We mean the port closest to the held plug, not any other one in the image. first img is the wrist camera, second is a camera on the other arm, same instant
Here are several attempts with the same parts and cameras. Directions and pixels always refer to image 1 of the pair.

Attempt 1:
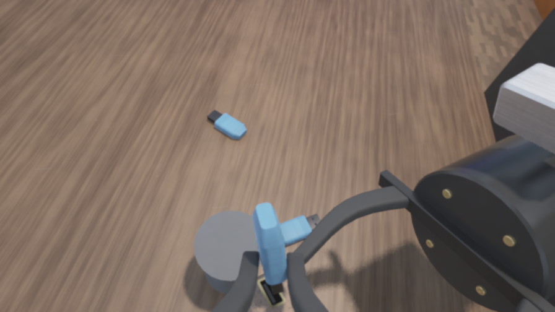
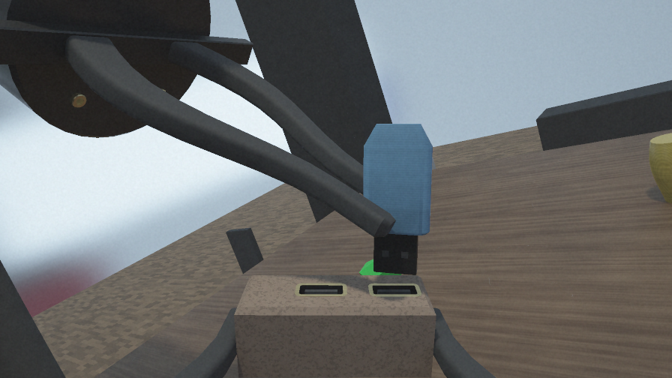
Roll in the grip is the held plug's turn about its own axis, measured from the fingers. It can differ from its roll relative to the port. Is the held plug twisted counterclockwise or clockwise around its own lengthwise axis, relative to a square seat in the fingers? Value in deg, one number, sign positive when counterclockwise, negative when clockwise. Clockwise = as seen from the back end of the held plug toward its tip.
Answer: 15
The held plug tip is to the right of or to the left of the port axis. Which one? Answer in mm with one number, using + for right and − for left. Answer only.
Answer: 1
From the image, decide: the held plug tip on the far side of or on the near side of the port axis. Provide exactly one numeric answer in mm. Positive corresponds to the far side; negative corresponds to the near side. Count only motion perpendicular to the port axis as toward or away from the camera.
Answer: 1
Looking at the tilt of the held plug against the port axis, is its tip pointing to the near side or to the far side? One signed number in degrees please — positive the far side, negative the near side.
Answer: 3
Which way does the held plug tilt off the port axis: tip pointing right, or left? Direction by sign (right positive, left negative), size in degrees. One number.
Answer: 5
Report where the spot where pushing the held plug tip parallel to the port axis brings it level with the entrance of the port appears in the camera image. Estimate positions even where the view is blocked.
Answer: (274, 290)
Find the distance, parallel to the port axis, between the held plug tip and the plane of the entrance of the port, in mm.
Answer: 7 mm

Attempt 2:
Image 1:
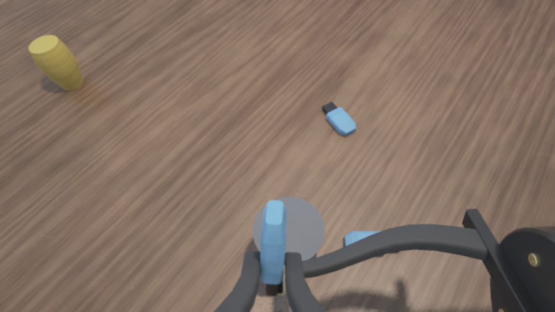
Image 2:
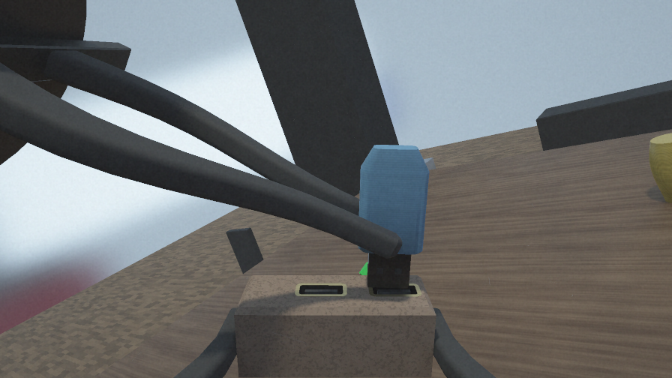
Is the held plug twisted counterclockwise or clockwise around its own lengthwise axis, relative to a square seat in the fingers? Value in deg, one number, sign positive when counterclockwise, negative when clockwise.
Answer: -2
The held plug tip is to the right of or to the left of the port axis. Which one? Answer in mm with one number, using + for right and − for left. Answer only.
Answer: -2
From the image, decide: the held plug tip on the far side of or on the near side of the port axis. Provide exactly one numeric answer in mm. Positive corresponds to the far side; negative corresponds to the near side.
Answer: -2
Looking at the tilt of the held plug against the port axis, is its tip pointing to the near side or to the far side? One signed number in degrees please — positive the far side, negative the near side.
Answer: -1
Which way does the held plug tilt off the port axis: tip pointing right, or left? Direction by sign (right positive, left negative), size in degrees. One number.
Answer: -1
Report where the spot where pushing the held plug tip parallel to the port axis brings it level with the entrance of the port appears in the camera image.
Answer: (272, 283)
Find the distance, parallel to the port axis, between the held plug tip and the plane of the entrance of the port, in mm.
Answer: 1 mm

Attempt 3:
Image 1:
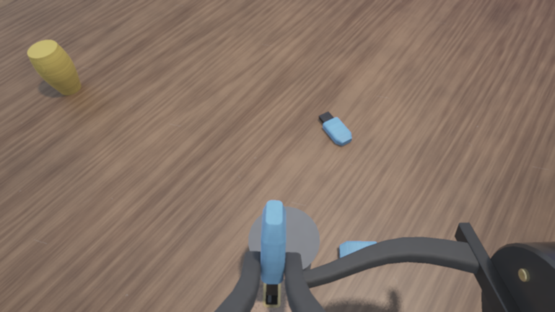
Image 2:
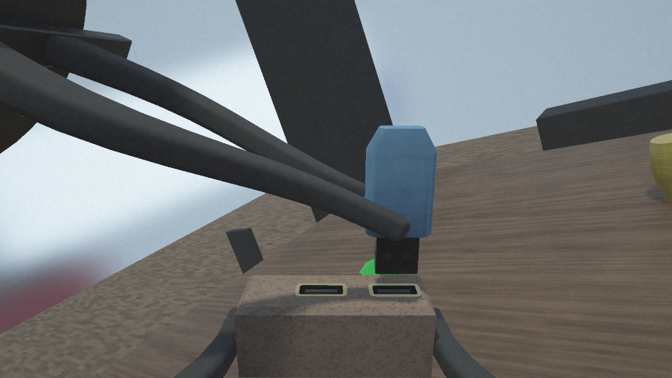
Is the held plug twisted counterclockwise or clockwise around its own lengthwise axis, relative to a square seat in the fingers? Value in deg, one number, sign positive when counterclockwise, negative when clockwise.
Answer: 0
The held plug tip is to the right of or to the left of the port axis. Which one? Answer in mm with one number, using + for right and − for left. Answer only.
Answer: 0
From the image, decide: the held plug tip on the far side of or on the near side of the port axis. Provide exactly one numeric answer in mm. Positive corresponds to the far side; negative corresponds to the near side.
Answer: 0
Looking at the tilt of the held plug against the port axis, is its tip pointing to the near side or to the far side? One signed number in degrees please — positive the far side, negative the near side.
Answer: 0
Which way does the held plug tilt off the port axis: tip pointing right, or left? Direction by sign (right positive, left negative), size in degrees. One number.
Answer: 0
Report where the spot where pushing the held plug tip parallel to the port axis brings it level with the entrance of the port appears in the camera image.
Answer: (271, 291)
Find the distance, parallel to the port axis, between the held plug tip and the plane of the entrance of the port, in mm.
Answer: 6 mm

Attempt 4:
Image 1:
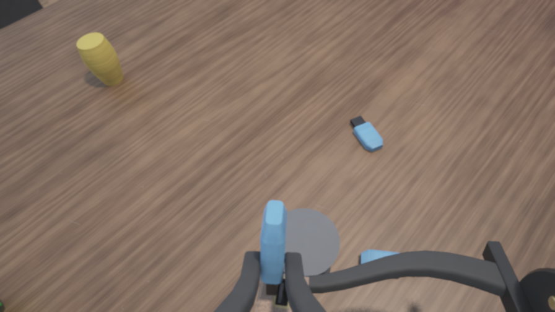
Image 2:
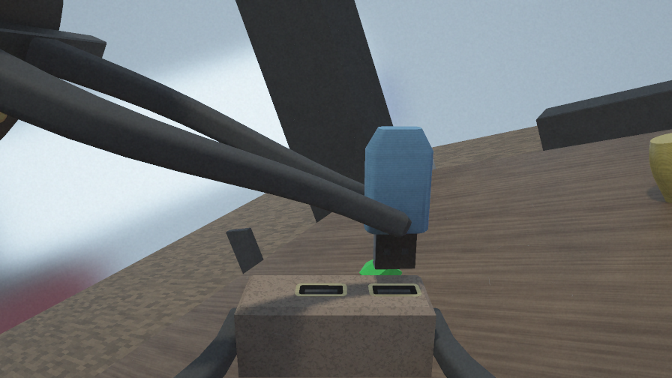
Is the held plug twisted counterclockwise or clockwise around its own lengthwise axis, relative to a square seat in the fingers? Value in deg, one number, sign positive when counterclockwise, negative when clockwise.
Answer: -3
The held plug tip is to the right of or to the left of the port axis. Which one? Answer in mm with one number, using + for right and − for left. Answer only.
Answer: -5
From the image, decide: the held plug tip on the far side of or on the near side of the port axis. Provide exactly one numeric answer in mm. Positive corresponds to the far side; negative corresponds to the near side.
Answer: 1
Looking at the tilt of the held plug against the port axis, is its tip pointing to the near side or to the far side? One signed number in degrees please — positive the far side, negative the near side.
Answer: 0
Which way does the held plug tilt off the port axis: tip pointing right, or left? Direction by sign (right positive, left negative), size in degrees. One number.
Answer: 0
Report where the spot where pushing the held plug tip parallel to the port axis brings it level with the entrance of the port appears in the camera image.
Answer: (272, 289)
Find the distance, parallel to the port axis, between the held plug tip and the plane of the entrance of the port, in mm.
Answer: 5 mm
